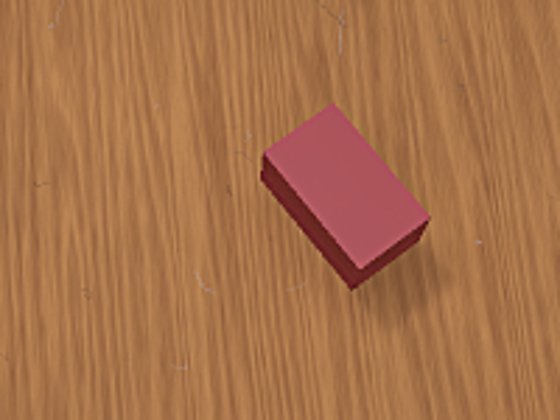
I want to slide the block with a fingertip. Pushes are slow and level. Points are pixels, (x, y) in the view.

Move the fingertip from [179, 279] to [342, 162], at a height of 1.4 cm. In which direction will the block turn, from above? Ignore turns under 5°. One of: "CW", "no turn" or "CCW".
CW
